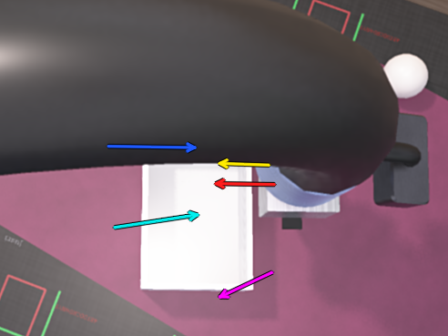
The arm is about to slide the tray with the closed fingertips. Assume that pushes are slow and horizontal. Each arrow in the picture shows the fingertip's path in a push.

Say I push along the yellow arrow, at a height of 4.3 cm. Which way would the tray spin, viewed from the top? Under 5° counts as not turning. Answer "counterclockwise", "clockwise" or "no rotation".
counterclockwise

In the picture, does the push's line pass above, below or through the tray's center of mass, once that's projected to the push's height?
Above it

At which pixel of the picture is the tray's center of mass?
[193, 213]

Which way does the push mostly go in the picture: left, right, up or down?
left

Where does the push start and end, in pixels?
From [268, 165] to [219, 163]
